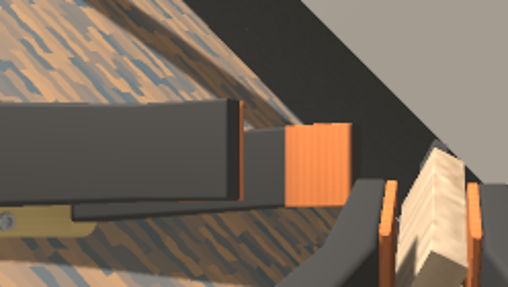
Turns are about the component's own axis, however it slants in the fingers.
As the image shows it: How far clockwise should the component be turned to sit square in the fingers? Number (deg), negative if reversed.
-26

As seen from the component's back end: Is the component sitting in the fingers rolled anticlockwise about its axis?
no

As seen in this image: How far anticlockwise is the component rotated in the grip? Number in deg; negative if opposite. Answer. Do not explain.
-26
